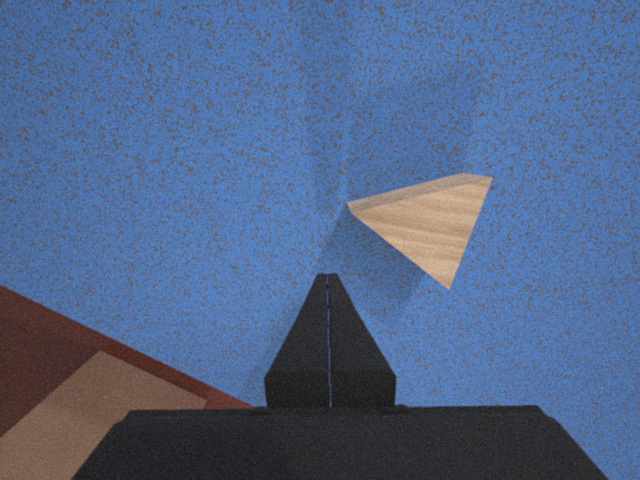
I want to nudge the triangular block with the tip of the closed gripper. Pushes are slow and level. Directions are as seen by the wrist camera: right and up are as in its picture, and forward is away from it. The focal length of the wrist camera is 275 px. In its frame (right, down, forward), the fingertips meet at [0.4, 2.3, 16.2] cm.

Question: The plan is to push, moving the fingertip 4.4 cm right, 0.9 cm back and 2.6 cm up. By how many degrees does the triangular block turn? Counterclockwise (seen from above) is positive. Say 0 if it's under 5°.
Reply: 0

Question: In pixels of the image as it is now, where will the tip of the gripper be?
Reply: [407, 234]
